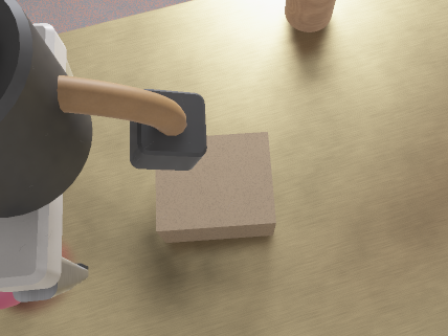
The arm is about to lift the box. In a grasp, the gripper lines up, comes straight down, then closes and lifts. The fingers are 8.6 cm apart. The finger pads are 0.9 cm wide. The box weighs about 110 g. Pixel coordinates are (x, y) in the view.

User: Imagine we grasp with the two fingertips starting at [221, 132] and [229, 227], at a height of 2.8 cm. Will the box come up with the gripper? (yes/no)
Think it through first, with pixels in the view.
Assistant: Way in: a finger hits the box at [222, 221].
Answer: no
